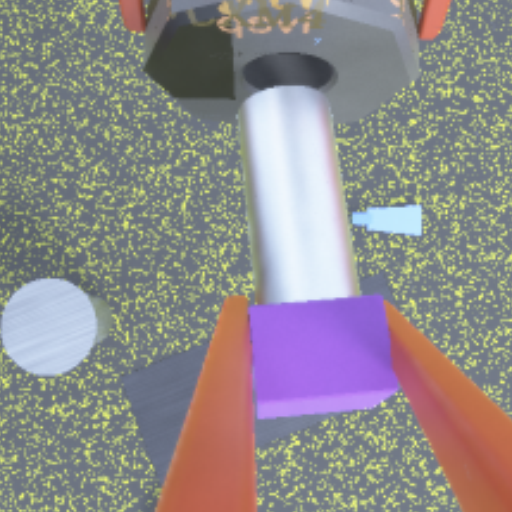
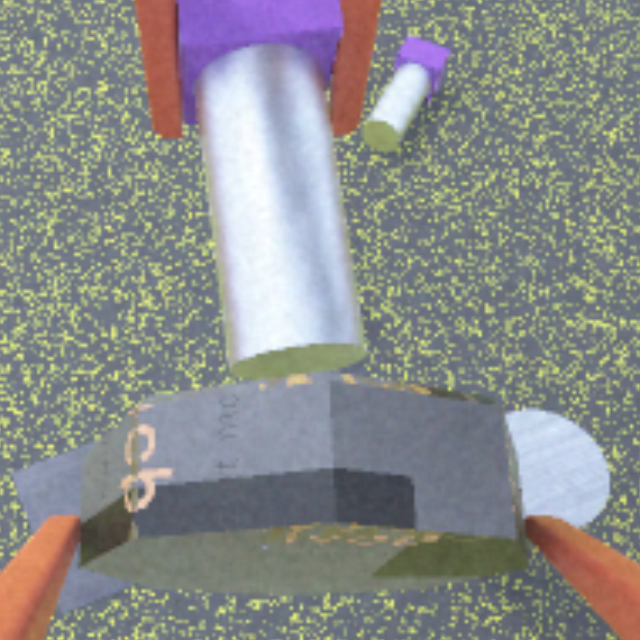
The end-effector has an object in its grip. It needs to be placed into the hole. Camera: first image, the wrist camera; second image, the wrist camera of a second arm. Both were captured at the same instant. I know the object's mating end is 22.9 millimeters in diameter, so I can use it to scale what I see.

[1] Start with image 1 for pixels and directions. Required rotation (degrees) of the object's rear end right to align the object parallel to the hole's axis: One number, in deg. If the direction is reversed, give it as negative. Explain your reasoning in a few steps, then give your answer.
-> Tip at (283, 112)
50 mm back along its center line: (309, 309)
If it were straight, that would be at (281, 315)
The difference has a component of 27.5 px right
At about 4.52 px/mm, that's 27.5 / 4.52 = 6.1 mm
Its rear end leans asin(6.1 / 50) = 7° that way, so its tip points left
So: -7

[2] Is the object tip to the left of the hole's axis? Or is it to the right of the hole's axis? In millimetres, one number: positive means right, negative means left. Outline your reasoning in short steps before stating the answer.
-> Tip at (283, 112), hole at (287, 78)
Gap along the axis ≈ 12.1 mm
Pushed straight in, it lands at (284, 68)
Its miss has a component of 3.8 px left
Scale that way ≈ 3.93 px/mm
Offset = 3.8 / 3.93 = 1.0 mm
So: -1.0

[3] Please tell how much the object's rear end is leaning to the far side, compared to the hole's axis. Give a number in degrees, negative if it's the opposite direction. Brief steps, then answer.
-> If it were straight, the object would be seen about 65° from end-on
It's seen about 58° from end-on
Its rear end leans 65 - 58 = 7° to the near side, so its tip points to the far side
So: -7

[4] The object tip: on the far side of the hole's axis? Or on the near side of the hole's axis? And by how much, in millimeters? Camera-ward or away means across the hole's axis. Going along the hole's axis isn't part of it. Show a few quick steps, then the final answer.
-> Image 1: tip at (283, 112), hole at (287, 78)
Image 2: tip at (297, 362), hole at (289, 441)
Let g be the gap along the axis, d the offset away from image 1's camera, and s the offset to the right in image 1
s ≈ -1.0 mm
In image 1 it looks 8.2 mm out along the axis: 0.88 g + 0.47 d = 8.2
In image 2 it looks 13.0 mm out along the axis: 0.96 g - 0.28 d + 0.04 s = 13.0
Solving: g = 12.1 mm, d = -5.2 mm
So: Near side, 5.2 mm
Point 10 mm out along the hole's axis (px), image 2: (288, 385)
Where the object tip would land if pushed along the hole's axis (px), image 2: (300, 432)

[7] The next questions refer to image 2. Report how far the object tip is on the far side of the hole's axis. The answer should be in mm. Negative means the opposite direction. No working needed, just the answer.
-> -4.9

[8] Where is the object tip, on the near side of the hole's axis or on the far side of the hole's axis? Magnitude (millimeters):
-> Near side, 4.9 mm
